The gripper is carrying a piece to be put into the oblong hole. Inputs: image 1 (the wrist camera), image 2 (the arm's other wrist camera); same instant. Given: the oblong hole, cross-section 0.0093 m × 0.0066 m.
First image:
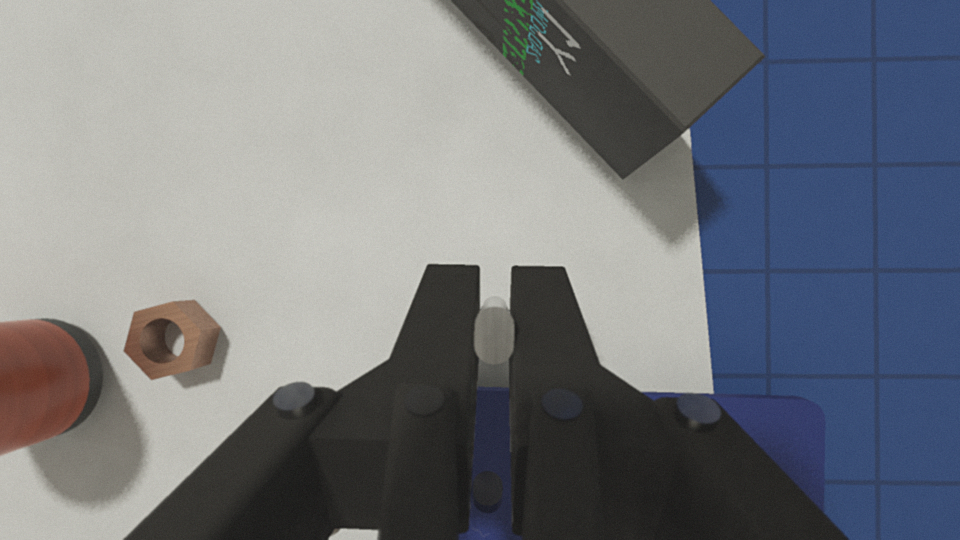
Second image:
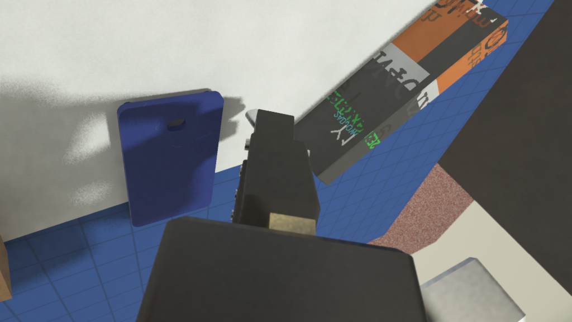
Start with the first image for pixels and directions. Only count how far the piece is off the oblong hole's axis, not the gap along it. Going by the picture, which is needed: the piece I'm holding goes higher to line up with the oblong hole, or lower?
lower

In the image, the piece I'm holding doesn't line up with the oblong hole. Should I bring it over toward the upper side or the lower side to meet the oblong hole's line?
lower

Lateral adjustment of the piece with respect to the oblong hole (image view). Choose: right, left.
Left

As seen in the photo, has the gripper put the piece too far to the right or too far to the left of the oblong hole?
It has put it too far to the right.

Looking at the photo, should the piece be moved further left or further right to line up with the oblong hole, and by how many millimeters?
Further left, 1.5 mm
